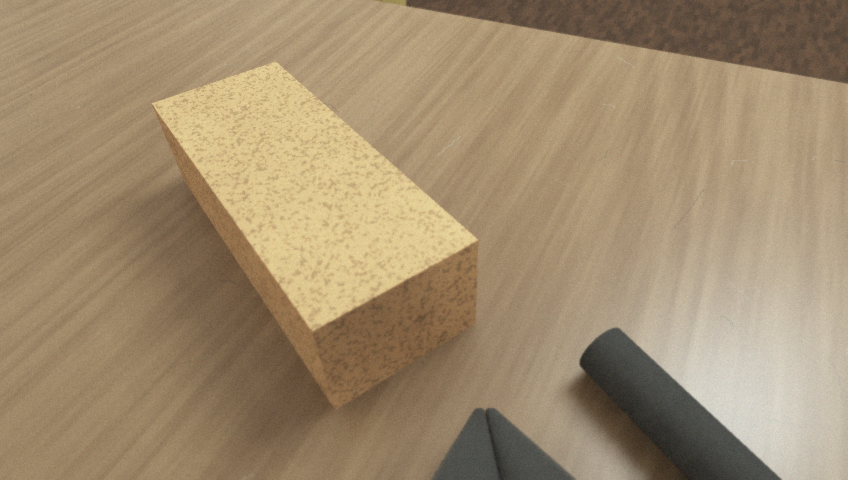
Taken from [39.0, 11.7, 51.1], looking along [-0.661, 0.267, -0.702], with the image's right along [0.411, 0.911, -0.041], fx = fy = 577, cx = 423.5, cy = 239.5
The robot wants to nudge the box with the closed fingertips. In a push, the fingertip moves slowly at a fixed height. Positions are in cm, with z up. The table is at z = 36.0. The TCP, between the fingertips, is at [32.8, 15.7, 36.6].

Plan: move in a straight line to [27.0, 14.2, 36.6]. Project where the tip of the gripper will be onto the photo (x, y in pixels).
[358, 301]

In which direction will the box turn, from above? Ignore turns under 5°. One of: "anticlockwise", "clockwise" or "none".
none

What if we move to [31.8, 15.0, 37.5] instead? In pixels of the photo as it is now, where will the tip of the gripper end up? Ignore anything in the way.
[445, 397]

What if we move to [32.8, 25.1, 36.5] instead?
[753, 313]

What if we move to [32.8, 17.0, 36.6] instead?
[527, 415]
